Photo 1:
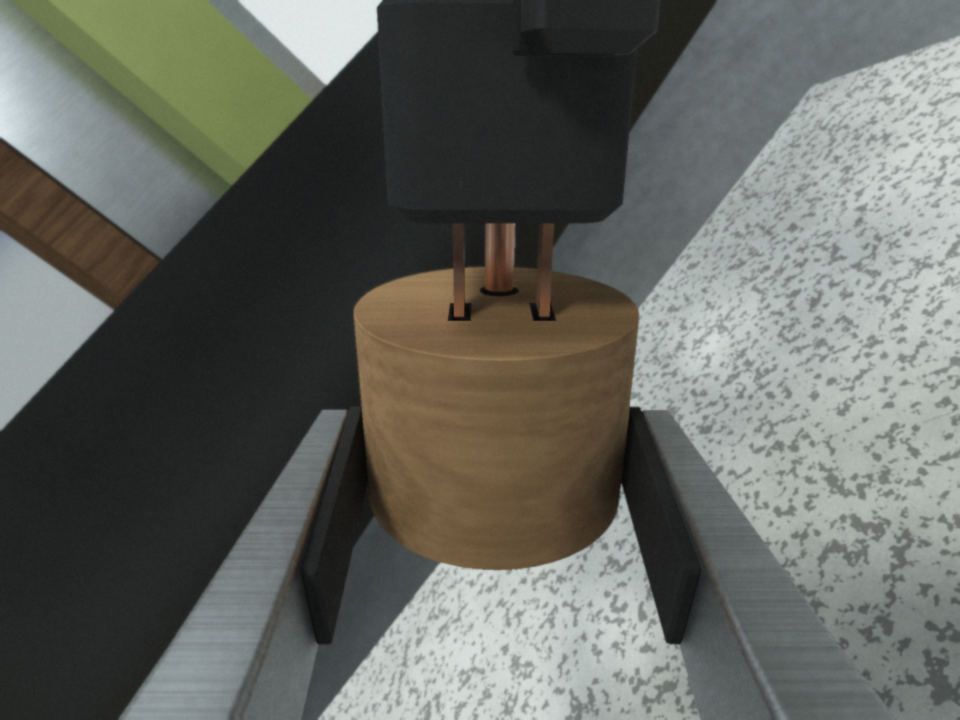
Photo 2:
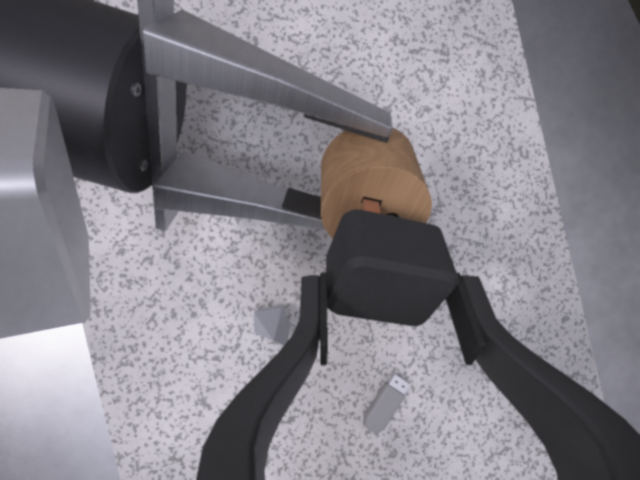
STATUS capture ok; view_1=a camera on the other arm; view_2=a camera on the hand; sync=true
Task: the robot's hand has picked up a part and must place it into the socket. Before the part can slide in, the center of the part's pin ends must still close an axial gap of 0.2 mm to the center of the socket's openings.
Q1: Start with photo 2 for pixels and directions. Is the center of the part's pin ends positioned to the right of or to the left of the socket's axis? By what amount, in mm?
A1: 0 mm

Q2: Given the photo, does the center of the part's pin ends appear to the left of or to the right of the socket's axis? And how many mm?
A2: 0 mm

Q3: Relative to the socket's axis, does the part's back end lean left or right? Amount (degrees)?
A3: 0°

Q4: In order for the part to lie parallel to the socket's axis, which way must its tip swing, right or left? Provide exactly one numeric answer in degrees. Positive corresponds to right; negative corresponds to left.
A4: 0

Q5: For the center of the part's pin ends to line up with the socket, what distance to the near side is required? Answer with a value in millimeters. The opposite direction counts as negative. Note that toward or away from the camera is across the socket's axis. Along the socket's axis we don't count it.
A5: 0
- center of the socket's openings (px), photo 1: (500, 301)
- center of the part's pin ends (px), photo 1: (500, 301)
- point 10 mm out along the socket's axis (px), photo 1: (501, 239)
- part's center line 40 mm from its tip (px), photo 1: (504, 18)
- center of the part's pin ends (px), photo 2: (376, 215)
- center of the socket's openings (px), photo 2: (377, 215)
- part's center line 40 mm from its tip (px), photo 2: (390, 294)
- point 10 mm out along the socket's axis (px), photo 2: (380, 232)
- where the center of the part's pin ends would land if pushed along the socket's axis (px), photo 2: (376, 215)
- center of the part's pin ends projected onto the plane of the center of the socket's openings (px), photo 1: (500, 302)

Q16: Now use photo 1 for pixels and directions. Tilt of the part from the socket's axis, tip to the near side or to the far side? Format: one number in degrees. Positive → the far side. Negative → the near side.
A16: 0
